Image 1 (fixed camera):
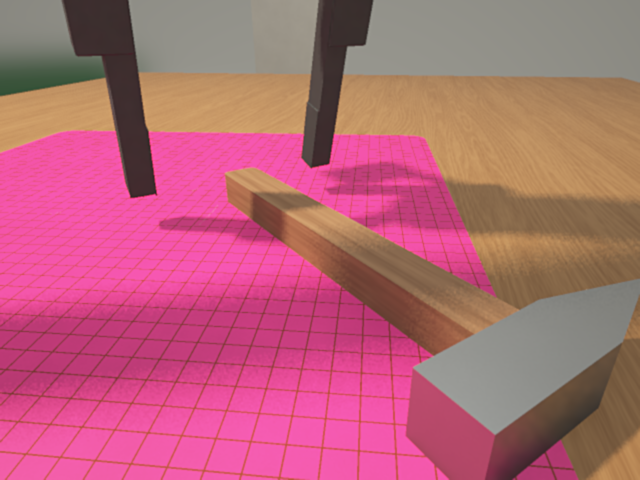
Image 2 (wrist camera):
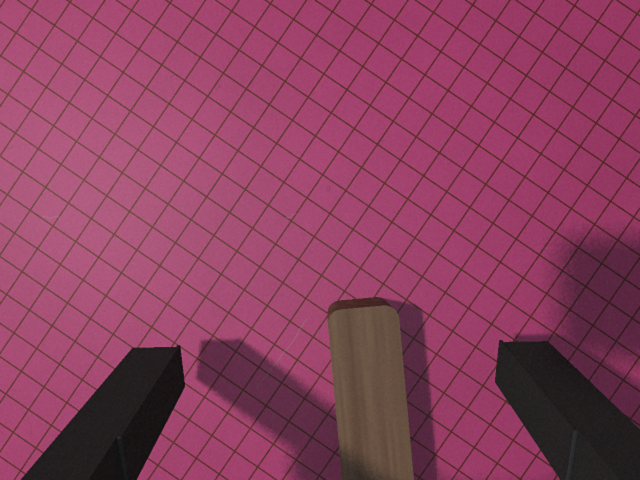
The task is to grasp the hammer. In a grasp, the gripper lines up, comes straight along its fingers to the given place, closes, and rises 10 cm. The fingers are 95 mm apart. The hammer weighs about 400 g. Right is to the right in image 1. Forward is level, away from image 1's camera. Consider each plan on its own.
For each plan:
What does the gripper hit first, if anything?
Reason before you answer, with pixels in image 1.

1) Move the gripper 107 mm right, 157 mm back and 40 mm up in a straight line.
Path of the gripper's tip: [236, 175] to [549, 210]
Height above the table: 20 mm to 61 mm
Nothing is in the way.
Answer: Nothing

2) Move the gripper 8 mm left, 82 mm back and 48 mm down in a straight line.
Path of the gripper's tip: [236, 175] to [200, 323]
Height above the table: 20 mm to -28 mm
After 37 mm, a finger hits the table at [135, 253].
Answer: The table
